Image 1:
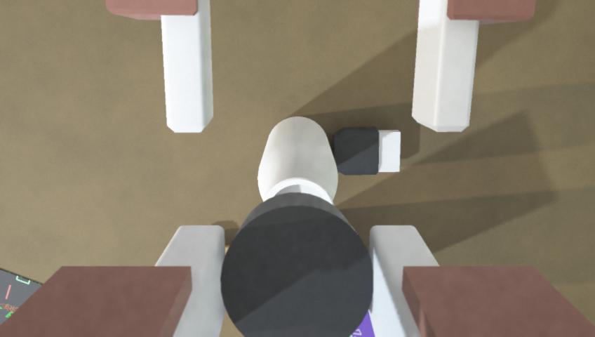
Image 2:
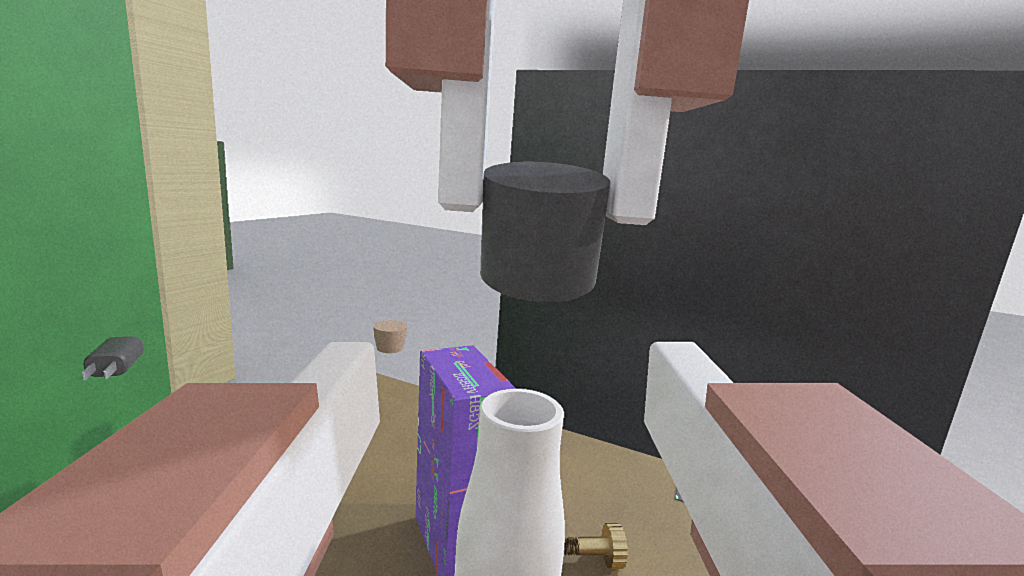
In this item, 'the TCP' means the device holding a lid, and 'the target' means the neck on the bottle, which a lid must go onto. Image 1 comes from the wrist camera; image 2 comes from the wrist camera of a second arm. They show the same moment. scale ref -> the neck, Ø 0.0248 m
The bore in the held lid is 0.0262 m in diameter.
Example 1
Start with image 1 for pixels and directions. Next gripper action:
Swing the lid's rear end 11° away from the viewer, pivoting on its leading end. Move the lid 0.7 mm to the right and 4.1 mm away from the viewer. Then guide it straight on.
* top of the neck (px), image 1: x=298, y=213
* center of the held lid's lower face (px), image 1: x=295, y=252
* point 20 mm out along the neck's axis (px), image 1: x=298, y=235
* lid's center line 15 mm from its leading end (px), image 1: x=296, y=267
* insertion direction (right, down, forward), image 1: [0.00, -0.25, 0.97]
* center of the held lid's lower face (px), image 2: x=537, y=275
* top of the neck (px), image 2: x=522, y=407
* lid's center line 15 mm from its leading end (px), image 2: x=542, y=222
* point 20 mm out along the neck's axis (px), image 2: x=527, y=344
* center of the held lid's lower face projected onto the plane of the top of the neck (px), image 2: x=525, y=414
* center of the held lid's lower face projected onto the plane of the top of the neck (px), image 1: x=296, y=201
